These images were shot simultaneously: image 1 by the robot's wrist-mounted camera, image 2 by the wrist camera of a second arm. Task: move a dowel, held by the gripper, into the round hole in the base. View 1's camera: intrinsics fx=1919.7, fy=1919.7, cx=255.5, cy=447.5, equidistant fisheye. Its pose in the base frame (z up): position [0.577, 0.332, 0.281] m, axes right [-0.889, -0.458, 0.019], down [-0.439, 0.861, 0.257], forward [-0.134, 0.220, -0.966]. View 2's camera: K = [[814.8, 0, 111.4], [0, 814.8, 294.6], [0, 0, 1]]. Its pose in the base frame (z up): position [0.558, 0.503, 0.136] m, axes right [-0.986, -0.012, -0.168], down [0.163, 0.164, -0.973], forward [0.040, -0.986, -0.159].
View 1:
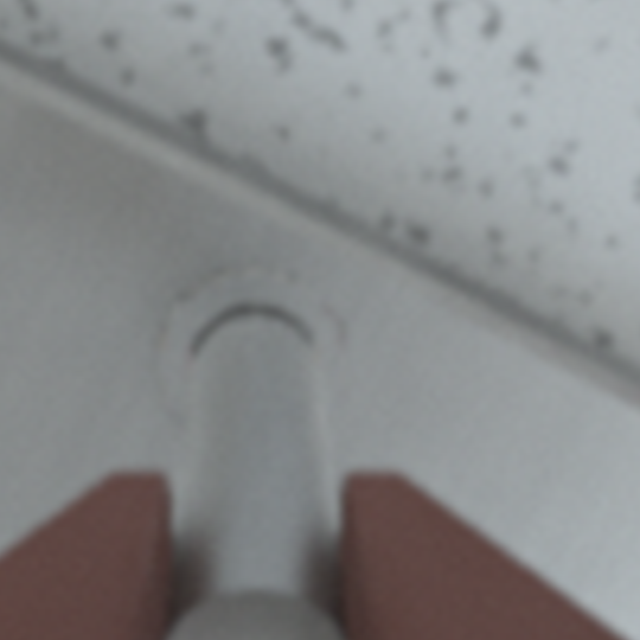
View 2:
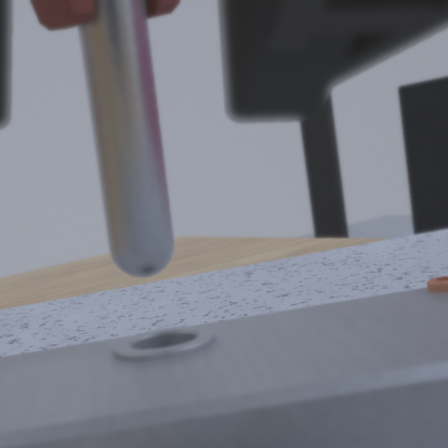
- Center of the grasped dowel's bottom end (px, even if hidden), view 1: [255, 360]
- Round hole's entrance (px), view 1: [252, 365]
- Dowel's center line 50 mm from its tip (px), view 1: [255, 606]
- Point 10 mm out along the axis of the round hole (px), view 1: [254, 389]
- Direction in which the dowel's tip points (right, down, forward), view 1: [0.00, -0.36, 0.93]
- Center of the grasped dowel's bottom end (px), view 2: [145, 275]
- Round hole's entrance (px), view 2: [163, 339]
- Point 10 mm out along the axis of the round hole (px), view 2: [154, 283]
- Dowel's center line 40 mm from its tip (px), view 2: [114, 38]
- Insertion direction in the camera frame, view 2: [0.17, 0.97, 0.16]
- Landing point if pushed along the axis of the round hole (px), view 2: [155, 337]
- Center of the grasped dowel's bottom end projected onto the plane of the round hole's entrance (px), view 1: [253, 335]
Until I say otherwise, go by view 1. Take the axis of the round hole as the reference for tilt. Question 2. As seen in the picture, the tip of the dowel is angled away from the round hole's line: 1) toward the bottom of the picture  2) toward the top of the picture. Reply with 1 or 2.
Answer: 2
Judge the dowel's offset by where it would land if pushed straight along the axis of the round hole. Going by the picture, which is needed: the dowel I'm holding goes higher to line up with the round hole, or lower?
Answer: lower
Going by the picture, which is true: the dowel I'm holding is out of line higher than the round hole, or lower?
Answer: higher
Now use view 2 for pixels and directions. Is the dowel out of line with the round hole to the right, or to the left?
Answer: left
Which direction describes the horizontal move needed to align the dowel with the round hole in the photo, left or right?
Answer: Right
